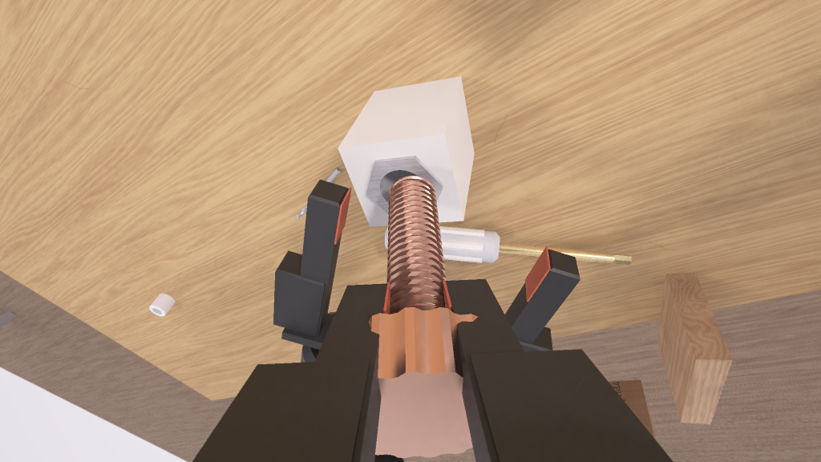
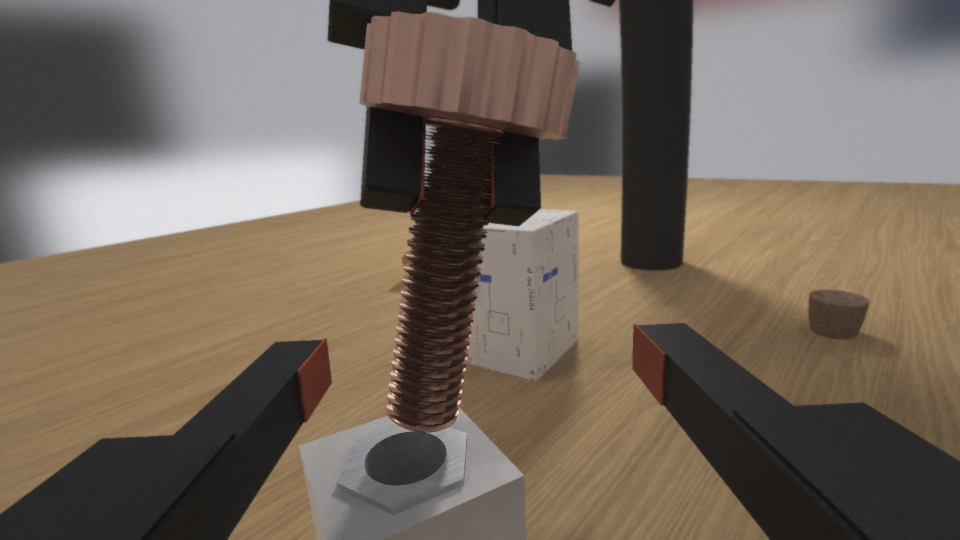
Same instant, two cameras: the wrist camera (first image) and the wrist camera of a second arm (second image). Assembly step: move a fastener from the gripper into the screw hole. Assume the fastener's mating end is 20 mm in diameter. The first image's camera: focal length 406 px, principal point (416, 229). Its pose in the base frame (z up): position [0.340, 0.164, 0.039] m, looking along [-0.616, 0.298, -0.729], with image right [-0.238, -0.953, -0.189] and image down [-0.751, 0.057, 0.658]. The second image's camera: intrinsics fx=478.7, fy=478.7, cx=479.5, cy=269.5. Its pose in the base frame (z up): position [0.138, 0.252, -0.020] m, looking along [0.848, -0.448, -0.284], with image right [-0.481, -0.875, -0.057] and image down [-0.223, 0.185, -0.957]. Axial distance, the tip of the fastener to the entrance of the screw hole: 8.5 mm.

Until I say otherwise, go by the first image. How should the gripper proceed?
Tilt the fastener's back end 12 degrees left and 4 degrees away from the camera, pivoting on its leading end. Shift the fastener 4 mm left and 6 mm away from the camera. Then guide it straight in.
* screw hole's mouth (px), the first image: (403, 190)
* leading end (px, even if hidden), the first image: (412, 194)
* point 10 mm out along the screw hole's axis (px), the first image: (398, 204)
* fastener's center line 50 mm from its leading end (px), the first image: (416, 286)
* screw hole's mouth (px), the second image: (405, 456)
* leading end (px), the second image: (421, 413)
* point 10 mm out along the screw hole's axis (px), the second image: (401, 423)
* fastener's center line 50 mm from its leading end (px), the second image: (448, 232)
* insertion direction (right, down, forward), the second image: [0.06, 0.96, 0.28]
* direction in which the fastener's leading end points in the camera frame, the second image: [-0.16, 0.96, 0.22]
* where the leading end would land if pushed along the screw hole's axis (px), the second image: (424, 440)
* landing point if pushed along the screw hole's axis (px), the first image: (416, 182)
